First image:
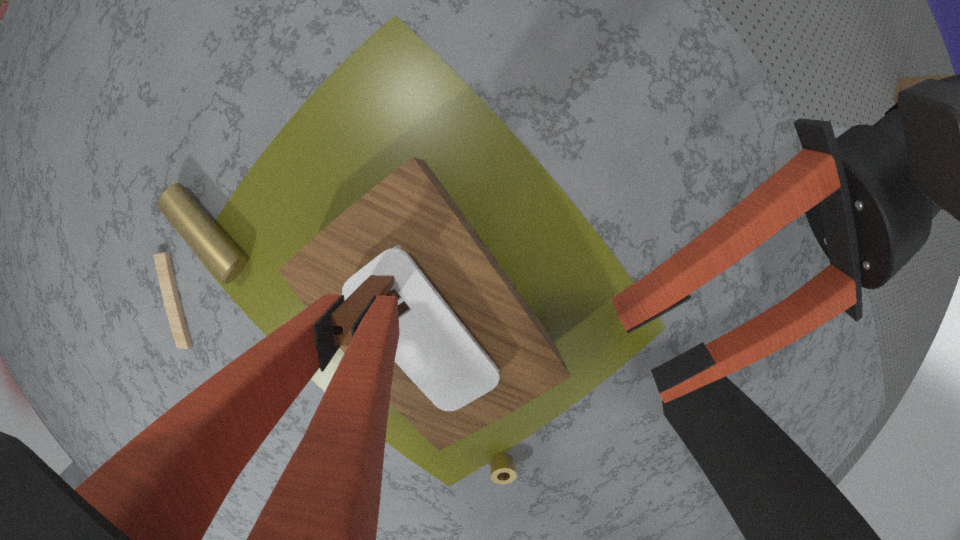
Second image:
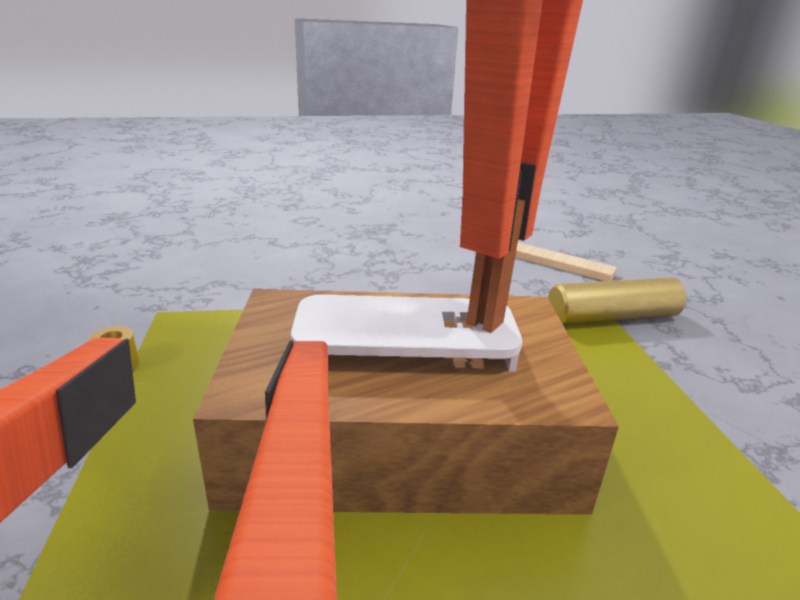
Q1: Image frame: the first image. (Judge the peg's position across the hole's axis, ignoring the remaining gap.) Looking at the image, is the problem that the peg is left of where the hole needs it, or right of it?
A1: It's left of it.
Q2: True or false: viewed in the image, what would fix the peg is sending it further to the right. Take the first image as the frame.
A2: True
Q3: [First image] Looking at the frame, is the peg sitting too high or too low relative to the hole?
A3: Too high
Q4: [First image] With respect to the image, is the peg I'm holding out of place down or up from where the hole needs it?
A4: up
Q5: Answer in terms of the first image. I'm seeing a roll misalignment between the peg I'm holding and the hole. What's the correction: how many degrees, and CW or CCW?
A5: 36° CCW
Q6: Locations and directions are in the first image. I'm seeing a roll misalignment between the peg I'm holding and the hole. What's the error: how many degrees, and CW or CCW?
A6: 36° CW
